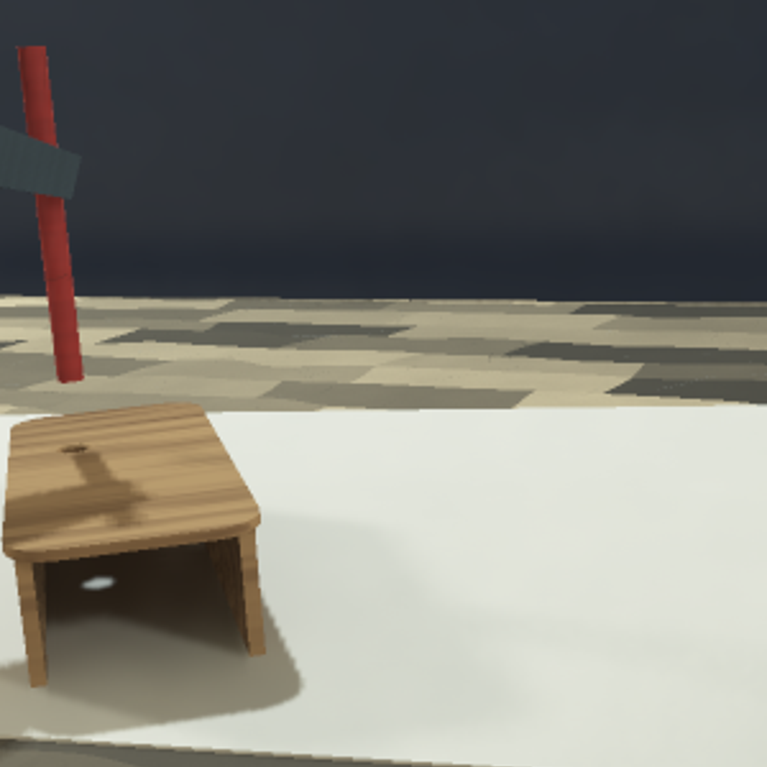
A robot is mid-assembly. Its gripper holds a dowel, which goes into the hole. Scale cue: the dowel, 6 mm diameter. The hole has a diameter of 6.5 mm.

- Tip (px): [70, 379]
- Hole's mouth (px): [73, 448]
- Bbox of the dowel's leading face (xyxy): [57, 377, 83, 382]
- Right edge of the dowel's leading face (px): [83, 378]
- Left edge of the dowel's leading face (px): [57, 381]
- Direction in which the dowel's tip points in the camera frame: [0.08, 0.97, 0.25]
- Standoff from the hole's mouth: 15.3 mm
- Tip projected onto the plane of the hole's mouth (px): [78, 445]
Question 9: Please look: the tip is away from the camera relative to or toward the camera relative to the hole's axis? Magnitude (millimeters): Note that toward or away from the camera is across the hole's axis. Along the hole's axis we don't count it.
Unclear from this view: somewhere between 5.0 mm toward and 5.0 mm away. A closer look or another angle would help.
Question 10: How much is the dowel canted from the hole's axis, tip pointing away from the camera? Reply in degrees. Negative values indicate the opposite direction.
1
